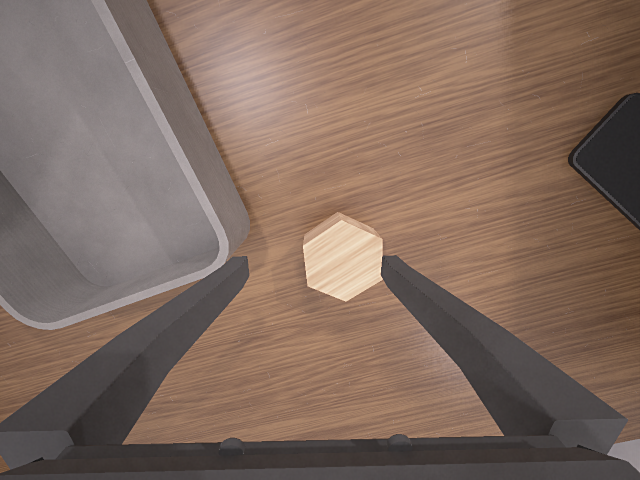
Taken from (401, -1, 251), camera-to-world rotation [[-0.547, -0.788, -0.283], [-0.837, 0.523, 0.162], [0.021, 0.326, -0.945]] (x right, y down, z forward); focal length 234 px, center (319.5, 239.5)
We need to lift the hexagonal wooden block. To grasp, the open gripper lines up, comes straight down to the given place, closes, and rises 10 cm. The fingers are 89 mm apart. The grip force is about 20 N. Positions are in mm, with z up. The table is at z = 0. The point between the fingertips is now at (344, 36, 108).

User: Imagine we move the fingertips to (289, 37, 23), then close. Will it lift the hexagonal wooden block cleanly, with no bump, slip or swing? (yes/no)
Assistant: yes
